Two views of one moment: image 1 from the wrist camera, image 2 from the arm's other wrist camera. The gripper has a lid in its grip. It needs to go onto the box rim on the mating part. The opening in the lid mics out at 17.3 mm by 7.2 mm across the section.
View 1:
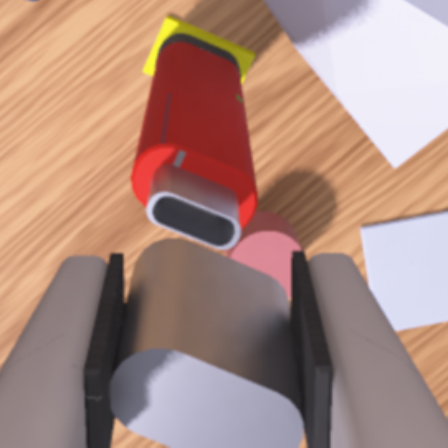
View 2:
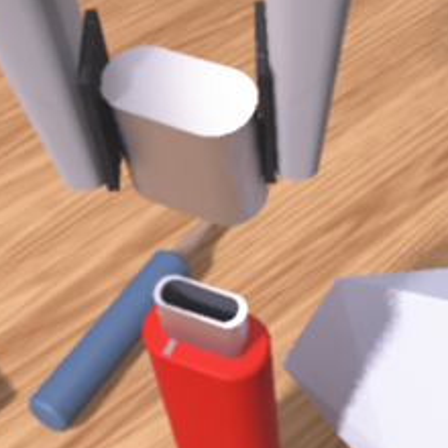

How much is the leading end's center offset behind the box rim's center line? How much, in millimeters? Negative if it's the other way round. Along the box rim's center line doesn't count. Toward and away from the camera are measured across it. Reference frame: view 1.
-3.8

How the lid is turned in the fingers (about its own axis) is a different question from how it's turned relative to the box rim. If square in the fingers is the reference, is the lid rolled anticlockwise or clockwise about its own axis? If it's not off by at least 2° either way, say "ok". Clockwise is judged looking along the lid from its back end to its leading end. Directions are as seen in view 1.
Clockwise

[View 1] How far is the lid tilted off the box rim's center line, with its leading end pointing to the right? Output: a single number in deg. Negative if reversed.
2

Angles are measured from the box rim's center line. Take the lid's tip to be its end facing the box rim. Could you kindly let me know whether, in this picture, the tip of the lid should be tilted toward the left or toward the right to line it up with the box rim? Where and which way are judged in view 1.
The tip should be tilted toward the left.

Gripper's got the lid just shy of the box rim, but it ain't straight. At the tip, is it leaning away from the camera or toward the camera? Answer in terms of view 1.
Toward

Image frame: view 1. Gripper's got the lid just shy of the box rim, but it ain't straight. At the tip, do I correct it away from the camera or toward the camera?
Away

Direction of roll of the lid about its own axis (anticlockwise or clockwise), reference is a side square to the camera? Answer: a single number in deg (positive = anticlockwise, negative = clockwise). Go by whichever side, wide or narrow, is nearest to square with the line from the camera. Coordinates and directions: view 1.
-24

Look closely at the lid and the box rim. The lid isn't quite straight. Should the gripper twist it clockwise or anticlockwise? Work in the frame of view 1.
anticlockwise

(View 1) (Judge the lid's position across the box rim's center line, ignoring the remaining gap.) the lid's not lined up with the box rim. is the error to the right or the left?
to the right

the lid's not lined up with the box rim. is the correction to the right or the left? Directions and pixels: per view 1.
to the left

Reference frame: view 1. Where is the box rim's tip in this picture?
(193, 221)

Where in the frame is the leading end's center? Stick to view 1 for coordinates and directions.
(211, 290)

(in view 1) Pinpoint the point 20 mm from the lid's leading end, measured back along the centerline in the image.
(206, 398)

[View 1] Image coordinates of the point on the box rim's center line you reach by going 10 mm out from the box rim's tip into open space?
(192, 250)

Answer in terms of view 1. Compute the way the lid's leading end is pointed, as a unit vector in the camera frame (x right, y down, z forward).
[0.01, -0.27, 0.96]

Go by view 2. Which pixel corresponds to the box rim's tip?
(199, 300)

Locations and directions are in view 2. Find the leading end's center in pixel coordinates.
(199, 183)

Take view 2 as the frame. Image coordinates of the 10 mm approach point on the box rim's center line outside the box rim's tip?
(193, 269)

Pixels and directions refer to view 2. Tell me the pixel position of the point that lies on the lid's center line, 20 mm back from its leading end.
(179, 100)

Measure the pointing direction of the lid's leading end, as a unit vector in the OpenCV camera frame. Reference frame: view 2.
[0.04, 0.57, 0.82]

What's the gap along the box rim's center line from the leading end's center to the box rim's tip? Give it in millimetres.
27.7 mm

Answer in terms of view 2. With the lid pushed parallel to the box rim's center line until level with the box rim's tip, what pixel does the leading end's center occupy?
(215, 280)

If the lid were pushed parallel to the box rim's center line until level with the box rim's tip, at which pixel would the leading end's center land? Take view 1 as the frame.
(209, 199)
